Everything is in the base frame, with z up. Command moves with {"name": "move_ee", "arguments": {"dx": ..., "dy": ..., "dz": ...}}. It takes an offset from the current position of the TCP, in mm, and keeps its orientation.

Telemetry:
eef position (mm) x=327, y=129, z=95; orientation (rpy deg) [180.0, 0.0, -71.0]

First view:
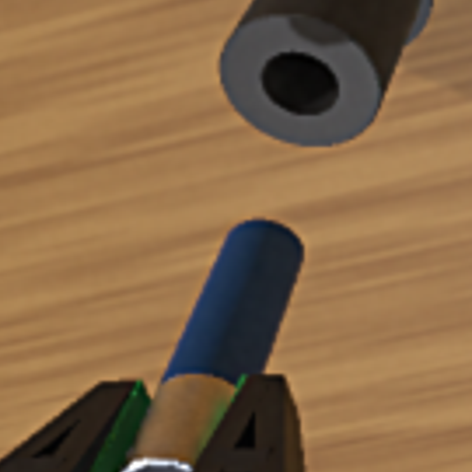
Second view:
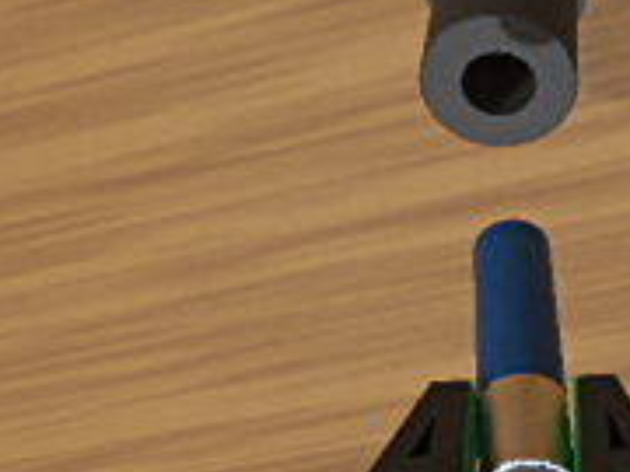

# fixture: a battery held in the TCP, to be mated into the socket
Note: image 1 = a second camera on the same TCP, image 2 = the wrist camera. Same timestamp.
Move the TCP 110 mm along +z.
{"name": "move_ee", "arguments": {"dx": 0, "dy": 0, "dz": 110}}

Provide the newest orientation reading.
[180.0, 0.0, -71.0]
